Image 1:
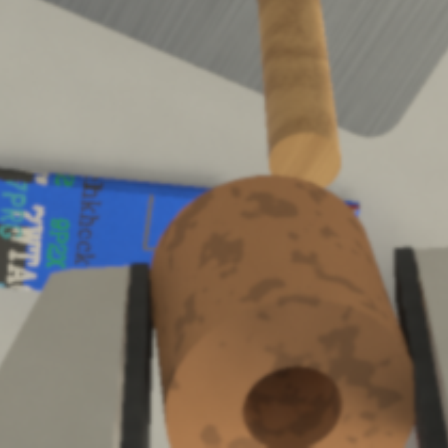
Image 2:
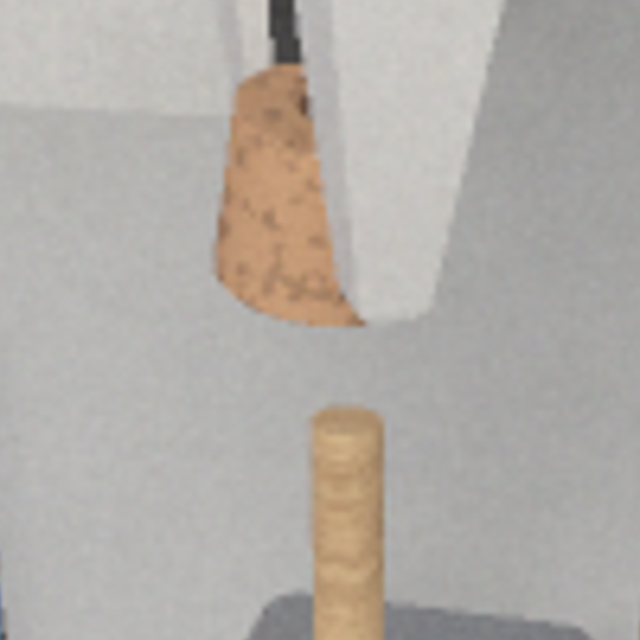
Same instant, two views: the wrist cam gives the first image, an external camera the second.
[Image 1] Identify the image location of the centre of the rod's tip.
(305, 163)
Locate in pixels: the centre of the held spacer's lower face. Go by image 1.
(261, 272)
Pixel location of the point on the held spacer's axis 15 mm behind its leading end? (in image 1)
(286, 383)
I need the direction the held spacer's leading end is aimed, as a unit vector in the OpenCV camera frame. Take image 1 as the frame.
[-0.10, -0.30, 0.95]
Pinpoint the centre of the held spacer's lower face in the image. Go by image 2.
(315, 278)
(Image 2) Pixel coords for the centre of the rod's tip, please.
(346, 421)
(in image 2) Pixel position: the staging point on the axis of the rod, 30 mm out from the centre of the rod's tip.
(344, 129)
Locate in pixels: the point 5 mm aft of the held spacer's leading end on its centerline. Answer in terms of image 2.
(322, 232)
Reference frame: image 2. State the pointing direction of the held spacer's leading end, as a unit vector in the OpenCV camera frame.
[-0.08, 0.91, 0.42]
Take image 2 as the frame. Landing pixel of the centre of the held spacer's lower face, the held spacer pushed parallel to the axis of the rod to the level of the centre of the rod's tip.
(317, 402)
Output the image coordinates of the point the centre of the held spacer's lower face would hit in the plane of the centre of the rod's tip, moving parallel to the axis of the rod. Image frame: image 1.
(256, 179)
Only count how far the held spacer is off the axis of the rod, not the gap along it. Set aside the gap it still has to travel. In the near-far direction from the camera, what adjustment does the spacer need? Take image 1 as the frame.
Move it nearer the camera.
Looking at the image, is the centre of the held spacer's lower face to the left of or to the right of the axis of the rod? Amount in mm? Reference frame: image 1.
left, 5 mm
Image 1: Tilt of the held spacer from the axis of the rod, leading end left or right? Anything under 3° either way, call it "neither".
left
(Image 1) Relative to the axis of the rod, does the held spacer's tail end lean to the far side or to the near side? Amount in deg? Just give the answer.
near side, 5.8°
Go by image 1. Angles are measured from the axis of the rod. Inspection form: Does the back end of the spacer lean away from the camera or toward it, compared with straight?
The back end leans 5.8° toward the camera.
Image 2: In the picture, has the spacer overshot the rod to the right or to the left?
It has overshot to the left.
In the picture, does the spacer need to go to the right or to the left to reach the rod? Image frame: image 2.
It needs to go to the right.
